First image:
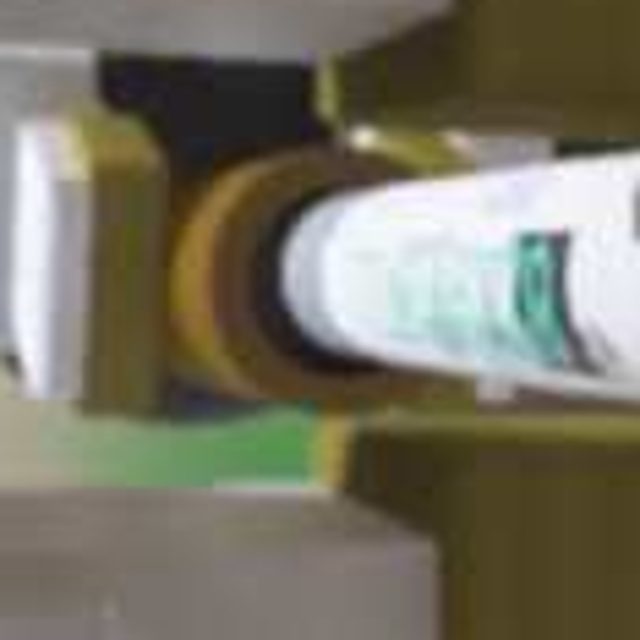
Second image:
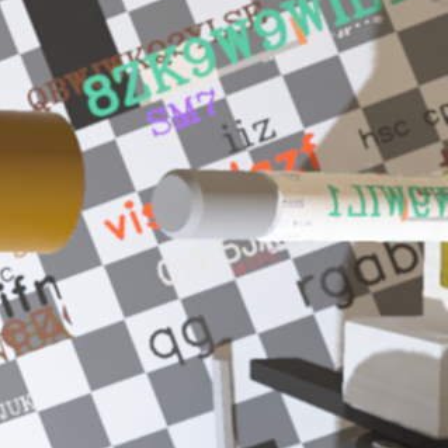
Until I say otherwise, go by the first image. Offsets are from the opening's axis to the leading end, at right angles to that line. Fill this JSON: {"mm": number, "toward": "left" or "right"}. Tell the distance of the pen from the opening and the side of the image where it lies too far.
{"mm": 3, "toward": "left"}
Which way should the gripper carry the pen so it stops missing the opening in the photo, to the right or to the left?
It should carry it to the right.
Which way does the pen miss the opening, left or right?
left
